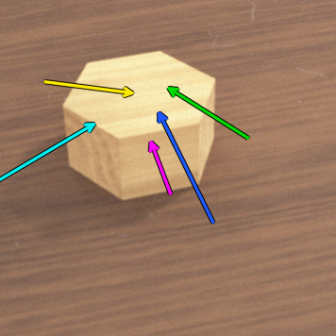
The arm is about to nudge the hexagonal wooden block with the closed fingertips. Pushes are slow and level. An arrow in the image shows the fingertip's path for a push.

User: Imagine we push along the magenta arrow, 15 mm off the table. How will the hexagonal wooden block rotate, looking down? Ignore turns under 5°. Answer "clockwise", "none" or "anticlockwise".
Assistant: none

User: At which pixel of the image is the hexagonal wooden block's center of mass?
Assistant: (141, 122)

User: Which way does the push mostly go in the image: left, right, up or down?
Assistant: up

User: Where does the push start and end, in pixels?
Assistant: From (170, 193) to (151, 142)
